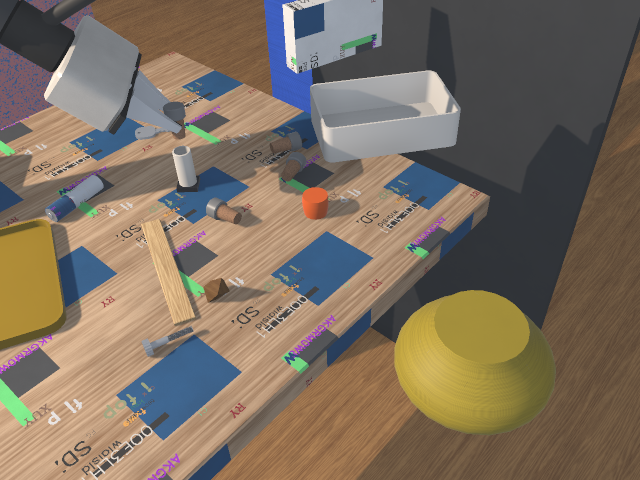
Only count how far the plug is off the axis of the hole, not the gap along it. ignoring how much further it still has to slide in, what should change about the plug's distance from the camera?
make it farther

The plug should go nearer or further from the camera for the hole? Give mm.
Further, 3.7 mm.

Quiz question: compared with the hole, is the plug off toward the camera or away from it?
Toward it

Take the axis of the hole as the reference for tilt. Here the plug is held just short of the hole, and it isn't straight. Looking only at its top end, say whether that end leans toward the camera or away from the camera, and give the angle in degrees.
Away from the camera, 5.9°

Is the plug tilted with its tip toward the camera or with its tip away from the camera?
It's tilted 5.9° with its tip toward the camera.
